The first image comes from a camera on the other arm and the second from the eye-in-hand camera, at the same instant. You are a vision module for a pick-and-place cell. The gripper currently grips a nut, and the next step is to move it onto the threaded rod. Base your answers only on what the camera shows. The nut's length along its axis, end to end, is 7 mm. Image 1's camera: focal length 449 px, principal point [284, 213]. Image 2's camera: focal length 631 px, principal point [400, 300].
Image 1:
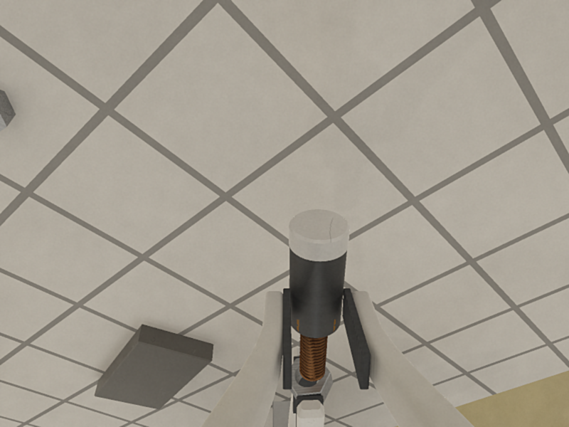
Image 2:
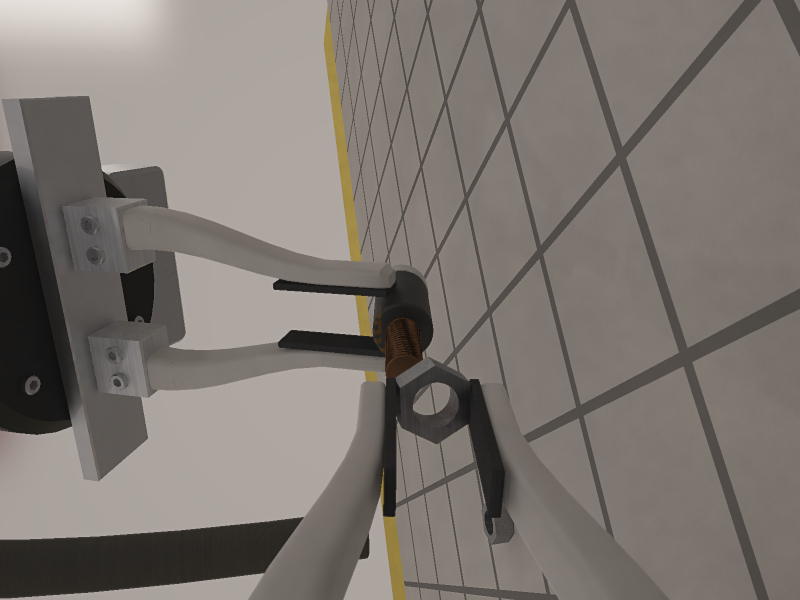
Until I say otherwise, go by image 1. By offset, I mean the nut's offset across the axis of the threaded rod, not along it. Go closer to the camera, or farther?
Closer.
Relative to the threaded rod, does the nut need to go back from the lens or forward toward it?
Forward toward the lens, 4.3 mm.
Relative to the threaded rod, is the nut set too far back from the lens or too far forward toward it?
Too far back from the lens, 4.3 mm.
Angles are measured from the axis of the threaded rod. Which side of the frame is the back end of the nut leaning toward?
Right
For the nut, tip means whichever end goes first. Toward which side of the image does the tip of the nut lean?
Left
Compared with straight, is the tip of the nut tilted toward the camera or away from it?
The tip is tilted 9° toward the camera.
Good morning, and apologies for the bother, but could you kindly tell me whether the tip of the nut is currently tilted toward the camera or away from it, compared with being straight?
Toward
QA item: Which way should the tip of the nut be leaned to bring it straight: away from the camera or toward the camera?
The tip should be leaned 9° away from the camera.
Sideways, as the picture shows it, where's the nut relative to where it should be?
Too far left
